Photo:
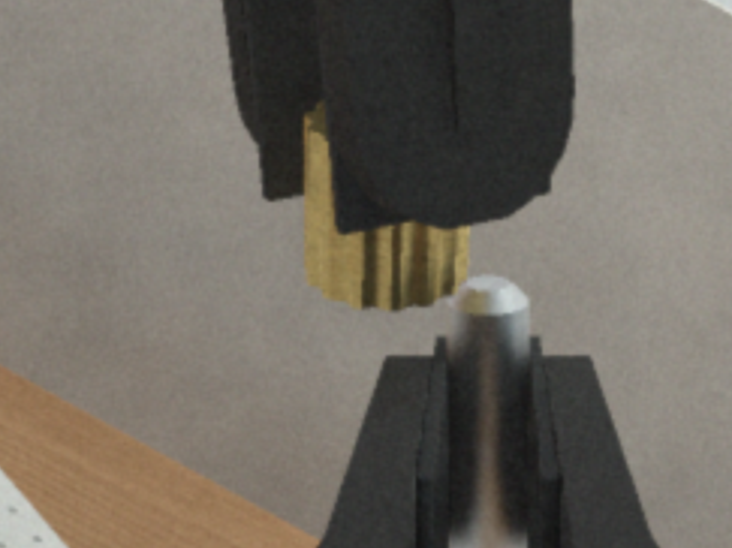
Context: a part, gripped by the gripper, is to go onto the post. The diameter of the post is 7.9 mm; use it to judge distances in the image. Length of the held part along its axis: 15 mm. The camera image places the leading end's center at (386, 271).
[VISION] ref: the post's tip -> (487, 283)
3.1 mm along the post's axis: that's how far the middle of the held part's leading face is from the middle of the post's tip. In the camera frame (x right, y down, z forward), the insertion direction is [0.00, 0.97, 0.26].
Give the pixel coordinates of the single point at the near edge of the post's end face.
(488, 290)

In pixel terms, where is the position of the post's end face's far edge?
(487, 275)

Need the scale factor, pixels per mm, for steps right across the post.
10.4

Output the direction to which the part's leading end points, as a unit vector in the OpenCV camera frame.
[-0.05, 0.91, 0.41]

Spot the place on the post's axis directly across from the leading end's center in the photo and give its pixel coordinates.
(487, 252)

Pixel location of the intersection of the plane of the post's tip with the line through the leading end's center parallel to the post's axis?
(386, 303)

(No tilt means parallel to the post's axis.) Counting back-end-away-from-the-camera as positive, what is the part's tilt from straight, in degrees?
-9 degrees

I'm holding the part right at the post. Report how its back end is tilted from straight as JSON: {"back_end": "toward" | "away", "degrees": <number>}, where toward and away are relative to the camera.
{"back_end": "toward", "degrees": 9}

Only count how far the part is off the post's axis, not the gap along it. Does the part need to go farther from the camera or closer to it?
Farther from the camera, by 5 mm.

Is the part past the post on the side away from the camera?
No

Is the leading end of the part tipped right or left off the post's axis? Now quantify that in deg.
3 deg left

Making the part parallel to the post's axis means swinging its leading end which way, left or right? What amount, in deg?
3 deg right
